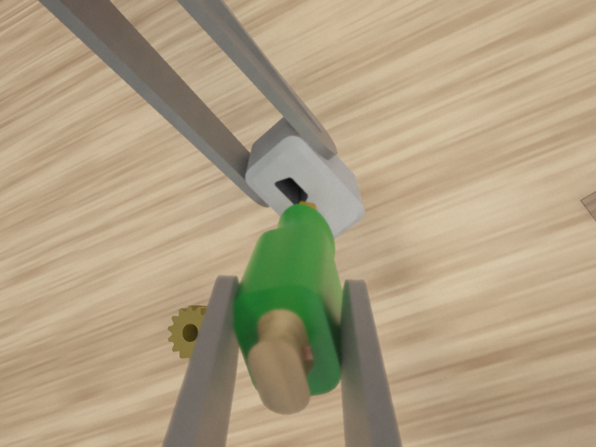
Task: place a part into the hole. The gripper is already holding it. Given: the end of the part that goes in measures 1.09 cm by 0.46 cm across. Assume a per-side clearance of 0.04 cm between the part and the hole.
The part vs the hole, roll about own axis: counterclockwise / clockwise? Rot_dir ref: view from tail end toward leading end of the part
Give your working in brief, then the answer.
Across its leading end, its midline runs from [304, 217] to [318, 214]
Matched to the hole, that would run from [305, 220] to [316, 211]
So it's rolled about 26° clockwise
Answer: clockwise
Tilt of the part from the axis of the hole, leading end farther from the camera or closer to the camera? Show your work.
If it were straight, the part would be seen about 27° from end-on
It's seen about 22° from end-on
Its tail end leans 27 - 22 = 5° closer to the camera, so its leading end points farther from the camera
Answer: farther
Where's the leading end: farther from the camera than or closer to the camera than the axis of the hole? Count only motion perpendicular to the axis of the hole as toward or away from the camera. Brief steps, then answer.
Leading end at [311, 216], hole at [293, 191]
Gap along the axis ≈ 3.7 mm
Pushed straight in, it lands at [311, 210]
Its miss has a component of 19.4 px farther from the camera
Scale that way ≈ 2.98 px/mm
Offset = 19.4 / 2.98 = 6.5 mm
Answer: farther
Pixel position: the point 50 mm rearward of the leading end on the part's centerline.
[294, 300]
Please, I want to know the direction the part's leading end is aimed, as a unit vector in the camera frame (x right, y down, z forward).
[0.09, -0.37, 0.92]
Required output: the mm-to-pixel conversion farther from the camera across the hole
3.0
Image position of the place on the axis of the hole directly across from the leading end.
[293, 196]
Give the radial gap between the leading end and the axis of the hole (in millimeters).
8.4 mm
